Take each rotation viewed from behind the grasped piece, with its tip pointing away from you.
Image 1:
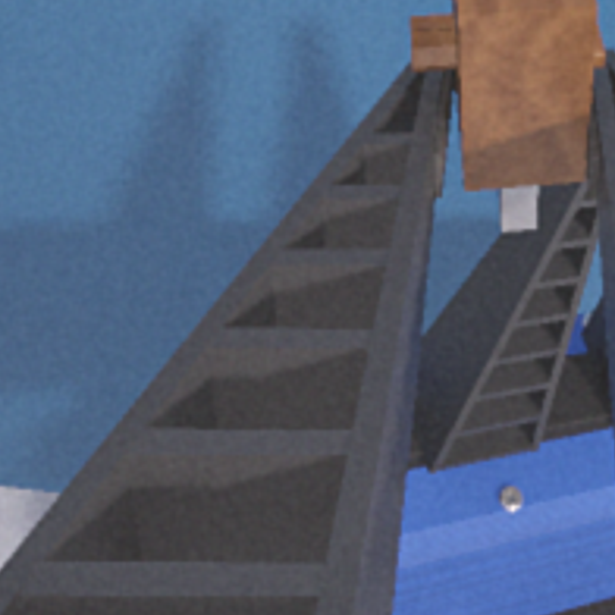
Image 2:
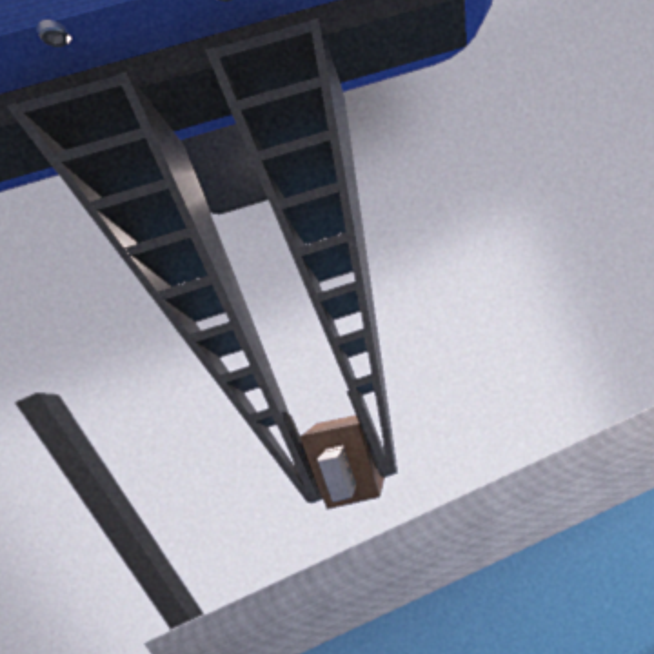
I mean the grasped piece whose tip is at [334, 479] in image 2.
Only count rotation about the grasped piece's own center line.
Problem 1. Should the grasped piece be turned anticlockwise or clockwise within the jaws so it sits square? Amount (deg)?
Clockwise, 6.8°

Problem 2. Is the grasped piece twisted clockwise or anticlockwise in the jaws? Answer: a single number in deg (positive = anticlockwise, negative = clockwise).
6.8
